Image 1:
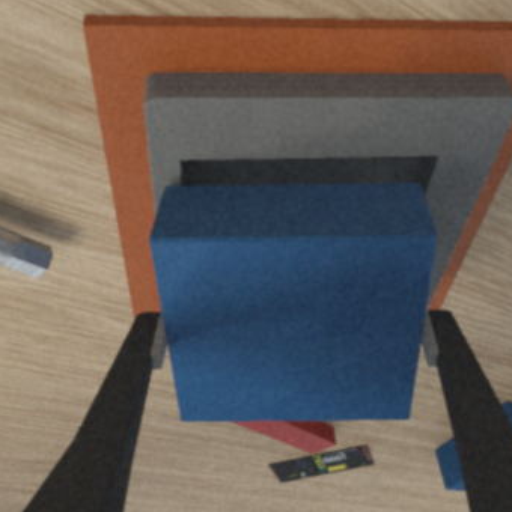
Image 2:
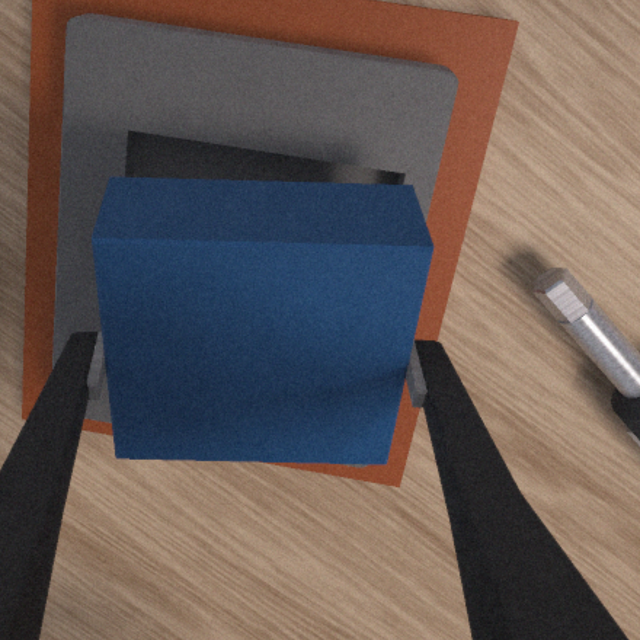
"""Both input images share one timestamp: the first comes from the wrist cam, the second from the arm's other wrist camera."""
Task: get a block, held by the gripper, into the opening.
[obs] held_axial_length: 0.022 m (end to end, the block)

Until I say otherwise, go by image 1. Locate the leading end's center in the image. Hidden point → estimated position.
[293, 279]
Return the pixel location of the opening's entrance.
[299, 241]
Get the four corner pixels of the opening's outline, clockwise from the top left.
[179, 160], [439, 155], [386, 300], [188, 310]
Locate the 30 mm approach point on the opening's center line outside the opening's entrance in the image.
[316, 340]
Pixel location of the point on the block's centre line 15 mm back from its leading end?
[293, 321]
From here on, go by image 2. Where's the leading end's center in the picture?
[256, 294]
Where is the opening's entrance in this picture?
[247, 277]
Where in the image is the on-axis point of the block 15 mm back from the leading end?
[256, 343]
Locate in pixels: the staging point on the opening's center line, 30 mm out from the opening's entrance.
[230, 342]
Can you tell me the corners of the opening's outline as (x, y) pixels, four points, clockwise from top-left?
[128, 130], [405, 173], [353, 410], [110, 367]
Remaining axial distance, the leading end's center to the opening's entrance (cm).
1.12 cm
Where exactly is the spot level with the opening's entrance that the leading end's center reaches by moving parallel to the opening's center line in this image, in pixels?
[260, 273]
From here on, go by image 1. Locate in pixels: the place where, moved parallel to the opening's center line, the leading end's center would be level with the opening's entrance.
[288, 246]
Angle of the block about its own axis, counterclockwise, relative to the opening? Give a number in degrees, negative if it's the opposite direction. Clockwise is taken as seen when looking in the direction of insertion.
+5.0
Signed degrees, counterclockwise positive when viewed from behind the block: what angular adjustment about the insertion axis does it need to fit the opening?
-5.0
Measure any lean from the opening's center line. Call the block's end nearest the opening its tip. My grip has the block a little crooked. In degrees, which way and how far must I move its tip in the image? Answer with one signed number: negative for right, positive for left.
5.0°
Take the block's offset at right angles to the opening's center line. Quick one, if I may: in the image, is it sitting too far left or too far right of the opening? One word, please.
left
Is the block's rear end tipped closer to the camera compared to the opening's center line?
yes
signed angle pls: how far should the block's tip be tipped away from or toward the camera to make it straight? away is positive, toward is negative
-14.5°
